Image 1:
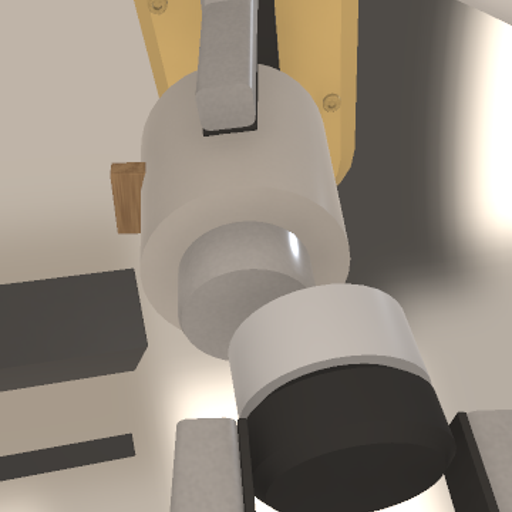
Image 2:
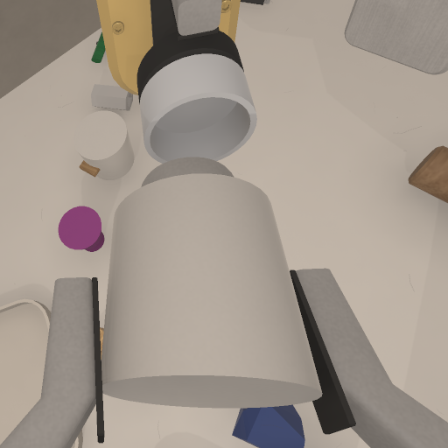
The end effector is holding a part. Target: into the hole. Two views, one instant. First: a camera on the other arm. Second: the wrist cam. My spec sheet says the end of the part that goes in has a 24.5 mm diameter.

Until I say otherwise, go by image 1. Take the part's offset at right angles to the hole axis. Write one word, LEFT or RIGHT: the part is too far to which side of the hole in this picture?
LEFT
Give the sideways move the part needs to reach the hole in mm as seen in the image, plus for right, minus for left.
+9.8 mm
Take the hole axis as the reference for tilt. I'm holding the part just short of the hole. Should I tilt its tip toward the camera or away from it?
Away from the camera.
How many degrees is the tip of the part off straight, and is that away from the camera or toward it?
5.5°, toward the camera
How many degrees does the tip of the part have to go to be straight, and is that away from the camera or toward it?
5.5°, away from the camera
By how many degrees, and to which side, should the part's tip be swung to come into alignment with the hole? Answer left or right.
3.8 degrees, right
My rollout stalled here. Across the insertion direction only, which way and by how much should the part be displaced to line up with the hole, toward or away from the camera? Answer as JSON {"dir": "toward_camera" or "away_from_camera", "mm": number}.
{"dir": "toward_camera", "mm": 1.9}
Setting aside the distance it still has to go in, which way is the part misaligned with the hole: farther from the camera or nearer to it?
Farther
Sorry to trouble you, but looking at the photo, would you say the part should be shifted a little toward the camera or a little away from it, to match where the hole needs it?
toward
